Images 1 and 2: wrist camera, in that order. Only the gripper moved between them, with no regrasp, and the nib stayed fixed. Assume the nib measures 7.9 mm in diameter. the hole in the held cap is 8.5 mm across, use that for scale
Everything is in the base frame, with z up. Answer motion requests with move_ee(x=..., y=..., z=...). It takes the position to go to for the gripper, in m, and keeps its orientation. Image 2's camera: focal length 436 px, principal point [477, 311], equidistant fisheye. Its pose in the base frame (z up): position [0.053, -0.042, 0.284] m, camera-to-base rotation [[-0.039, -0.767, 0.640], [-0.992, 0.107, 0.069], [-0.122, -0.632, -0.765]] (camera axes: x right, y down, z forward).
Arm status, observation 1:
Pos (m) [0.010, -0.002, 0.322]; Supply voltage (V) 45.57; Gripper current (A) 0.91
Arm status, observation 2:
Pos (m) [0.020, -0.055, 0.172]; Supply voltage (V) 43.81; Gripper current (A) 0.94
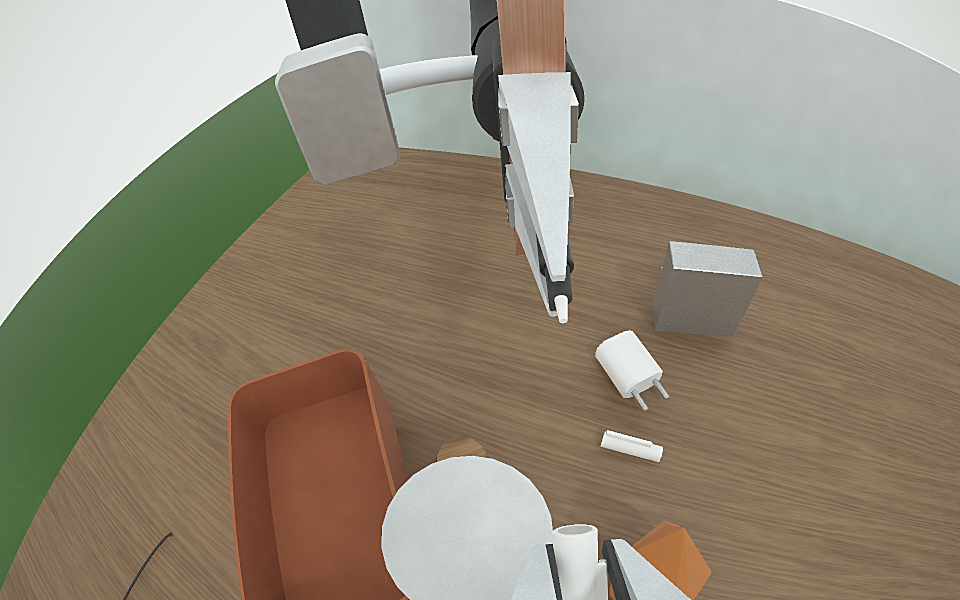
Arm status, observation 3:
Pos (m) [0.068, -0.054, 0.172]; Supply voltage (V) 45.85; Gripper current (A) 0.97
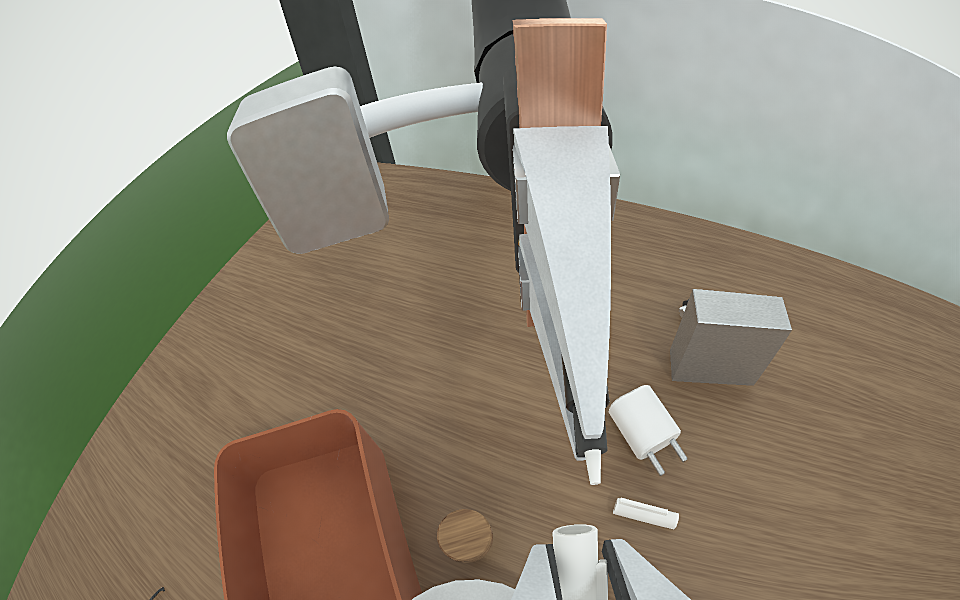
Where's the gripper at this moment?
[0.068, -0.054, 0.172]

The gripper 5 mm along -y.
move_ee(x=0.068, y=-0.059, z=0.172)
